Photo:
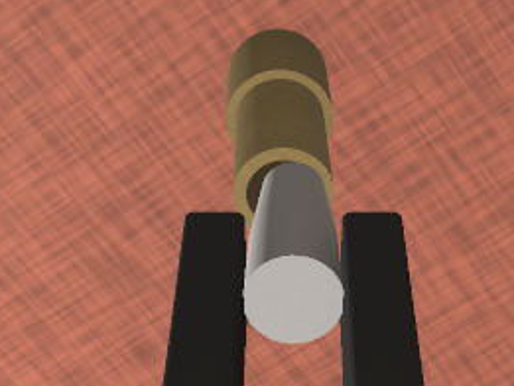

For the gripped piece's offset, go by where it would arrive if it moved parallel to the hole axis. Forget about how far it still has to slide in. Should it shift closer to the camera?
No

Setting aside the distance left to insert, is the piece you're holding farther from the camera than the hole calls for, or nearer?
Nearer

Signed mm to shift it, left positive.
1.8 mm

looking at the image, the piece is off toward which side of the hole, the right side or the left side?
the right side

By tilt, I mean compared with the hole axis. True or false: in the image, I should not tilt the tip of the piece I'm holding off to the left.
False

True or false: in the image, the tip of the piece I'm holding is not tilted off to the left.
True
